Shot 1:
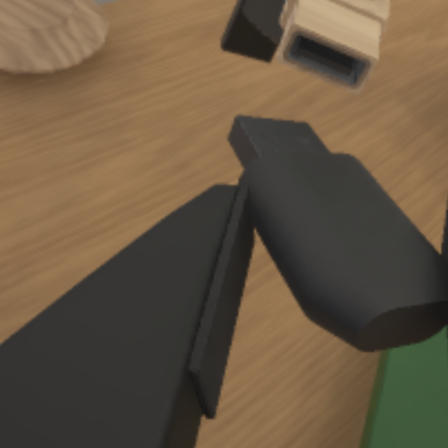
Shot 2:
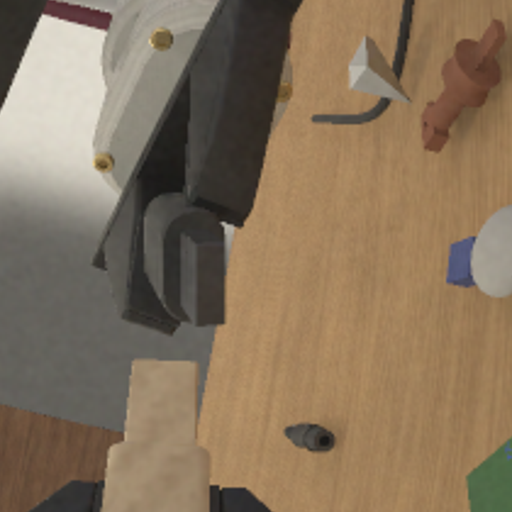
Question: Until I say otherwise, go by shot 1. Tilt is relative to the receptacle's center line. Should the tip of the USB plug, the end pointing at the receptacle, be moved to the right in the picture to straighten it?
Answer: Yes
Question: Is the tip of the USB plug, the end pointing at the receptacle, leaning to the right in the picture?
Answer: No
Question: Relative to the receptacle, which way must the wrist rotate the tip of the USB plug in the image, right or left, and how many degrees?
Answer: Right, 29.8 degrees
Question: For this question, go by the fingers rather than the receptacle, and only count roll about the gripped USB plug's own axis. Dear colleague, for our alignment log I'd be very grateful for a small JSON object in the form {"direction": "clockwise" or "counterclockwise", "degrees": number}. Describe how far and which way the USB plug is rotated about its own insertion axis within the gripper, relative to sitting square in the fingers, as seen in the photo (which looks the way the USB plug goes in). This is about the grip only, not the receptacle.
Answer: {"direction": "clockwise", "degrees": 22.4}
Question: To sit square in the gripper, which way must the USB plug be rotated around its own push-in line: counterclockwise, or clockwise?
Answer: It must be rotated counterclockwise, by 22.4 degrees.
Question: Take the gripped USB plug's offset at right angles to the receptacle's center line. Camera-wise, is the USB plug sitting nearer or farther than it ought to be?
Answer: farther
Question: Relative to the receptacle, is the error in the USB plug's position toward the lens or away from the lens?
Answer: Away from the lens
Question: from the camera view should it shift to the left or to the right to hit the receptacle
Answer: to the right
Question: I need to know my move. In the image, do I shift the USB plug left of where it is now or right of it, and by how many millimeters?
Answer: Right of it, 6.4 mm
